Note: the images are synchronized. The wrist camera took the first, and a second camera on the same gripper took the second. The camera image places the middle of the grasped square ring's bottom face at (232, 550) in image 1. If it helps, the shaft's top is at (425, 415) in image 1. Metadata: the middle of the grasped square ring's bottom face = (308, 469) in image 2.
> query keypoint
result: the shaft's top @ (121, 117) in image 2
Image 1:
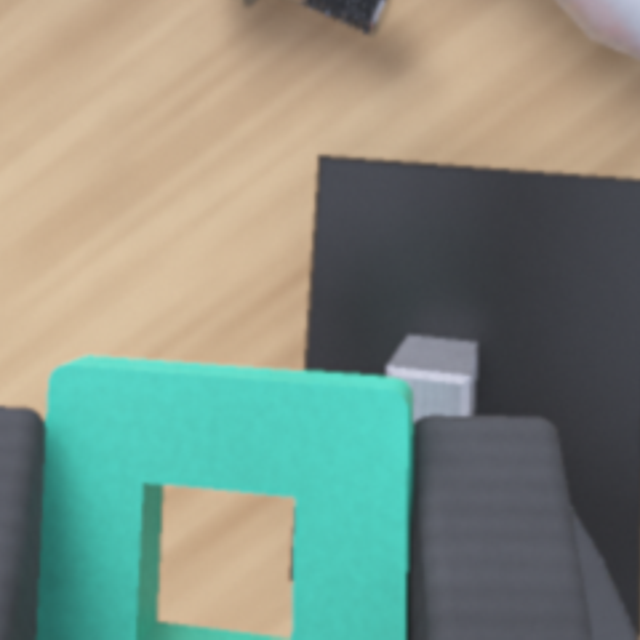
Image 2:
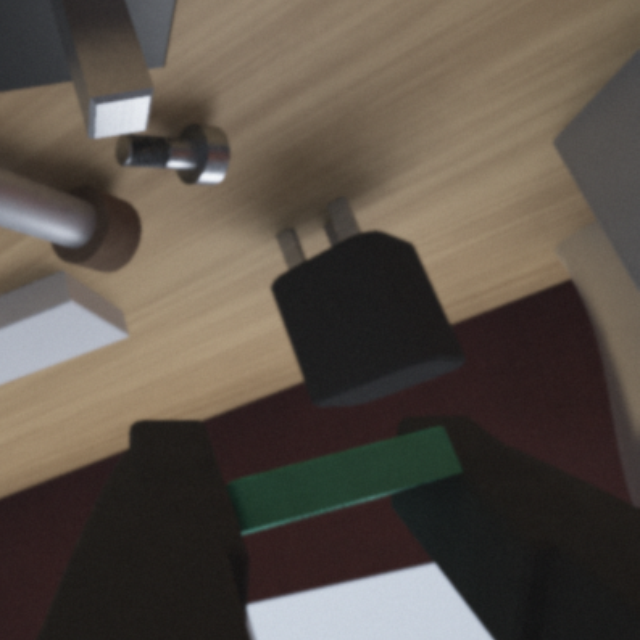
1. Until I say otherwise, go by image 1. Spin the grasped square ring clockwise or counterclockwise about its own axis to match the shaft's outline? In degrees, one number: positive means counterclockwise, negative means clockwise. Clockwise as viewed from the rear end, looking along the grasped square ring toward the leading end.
-2
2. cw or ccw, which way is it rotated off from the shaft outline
ccw
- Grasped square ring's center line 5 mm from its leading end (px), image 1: (215, 572)
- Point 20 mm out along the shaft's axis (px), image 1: (411, 453)
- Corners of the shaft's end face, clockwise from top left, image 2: (96, 105), (149, 96), (144, 129), (95, 138)
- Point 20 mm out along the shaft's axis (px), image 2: (156, 230)
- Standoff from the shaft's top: 56.8 mm
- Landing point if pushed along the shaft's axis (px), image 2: (181, 107)
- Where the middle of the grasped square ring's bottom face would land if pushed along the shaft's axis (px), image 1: (343, 405)
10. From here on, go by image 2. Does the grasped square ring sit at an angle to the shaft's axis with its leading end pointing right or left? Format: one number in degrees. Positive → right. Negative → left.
0
